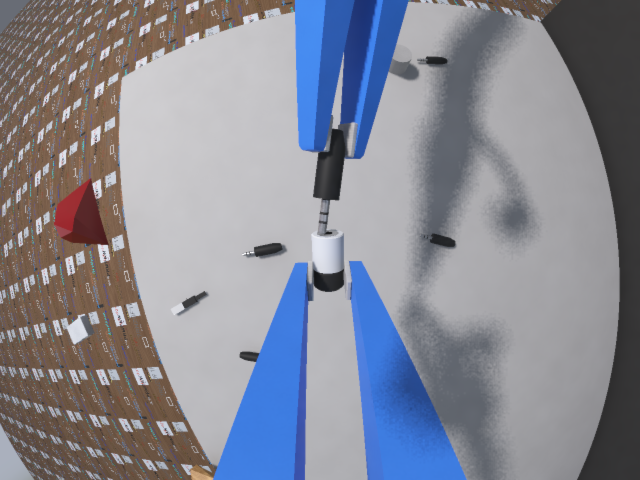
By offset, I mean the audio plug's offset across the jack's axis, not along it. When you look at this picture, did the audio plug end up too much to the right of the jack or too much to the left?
left
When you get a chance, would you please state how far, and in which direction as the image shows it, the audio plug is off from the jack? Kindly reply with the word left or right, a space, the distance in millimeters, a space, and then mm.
left 2 mm
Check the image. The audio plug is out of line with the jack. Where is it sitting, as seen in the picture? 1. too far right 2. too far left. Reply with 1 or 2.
2
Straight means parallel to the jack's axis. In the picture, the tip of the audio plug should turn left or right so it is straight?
right
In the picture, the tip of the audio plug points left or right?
left
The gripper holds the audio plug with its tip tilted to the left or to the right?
The tip is tilted to the left.
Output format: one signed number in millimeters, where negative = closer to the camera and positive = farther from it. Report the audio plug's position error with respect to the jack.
-2
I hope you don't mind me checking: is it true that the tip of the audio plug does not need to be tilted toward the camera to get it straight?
Yes
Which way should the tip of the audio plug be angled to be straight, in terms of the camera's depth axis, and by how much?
Away from the camera, 6°
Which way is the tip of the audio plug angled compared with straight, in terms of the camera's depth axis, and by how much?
Toward the camera, 6°
